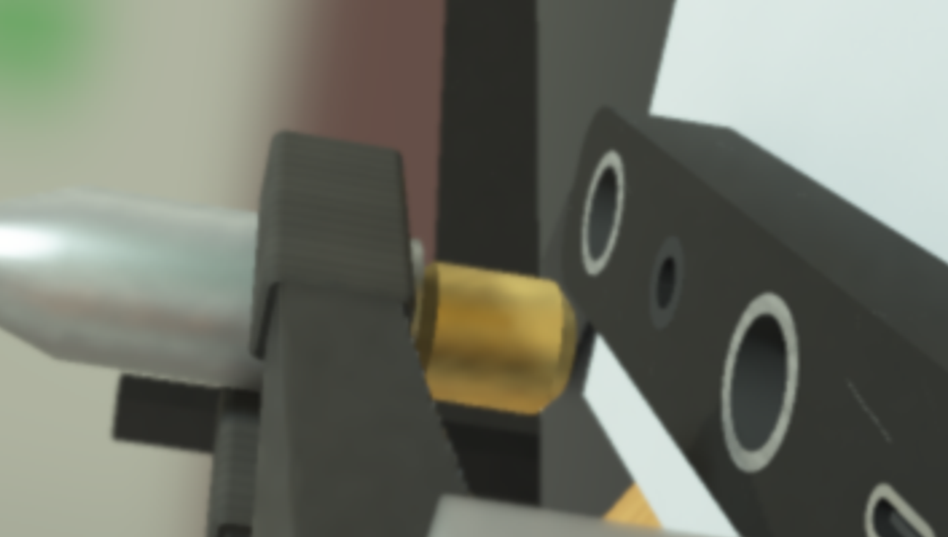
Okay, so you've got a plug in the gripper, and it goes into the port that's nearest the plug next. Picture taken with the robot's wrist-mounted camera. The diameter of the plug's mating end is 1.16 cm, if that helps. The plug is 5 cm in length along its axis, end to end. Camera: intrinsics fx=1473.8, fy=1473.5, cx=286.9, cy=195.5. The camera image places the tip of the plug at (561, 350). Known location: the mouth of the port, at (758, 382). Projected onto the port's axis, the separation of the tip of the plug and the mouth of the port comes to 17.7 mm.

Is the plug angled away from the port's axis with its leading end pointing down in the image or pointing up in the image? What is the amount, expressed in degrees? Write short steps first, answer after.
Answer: Leading end at (561, 350)
30 mm back along its center line: (220, 295)
If it were straight, that would be at (219, 297)
The difference has a component of 2.0 px up in the image
At about 11.75 px/mm, that's 2.0 / 11.75 = 0.2 mm
Its tail end leans asin(0.2 / 30) = 0° that way
Answer: 0°

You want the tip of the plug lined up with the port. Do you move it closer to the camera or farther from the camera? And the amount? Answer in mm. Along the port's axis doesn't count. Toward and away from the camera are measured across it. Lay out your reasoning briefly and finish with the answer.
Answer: Leading end at (561, 350), port at (758, 382)
Gap along the axis ≈ 17.7 mm
Pushed straight in, it lands at (757, 380)
Its miss has a component of 1.0 px farther from the camera
Scale that way ≈ 4.6 px/mm
Offset = 1.0 / 4.6 = 0.2 mm
Answer: Closer, 0.2 mm
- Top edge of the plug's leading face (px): (567, 304)
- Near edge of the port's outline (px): (787, 386)
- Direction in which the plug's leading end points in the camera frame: [0.98, 0.16, 0.07]
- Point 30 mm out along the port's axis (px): (422, 330)
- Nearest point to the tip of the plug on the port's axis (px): (561, 351)
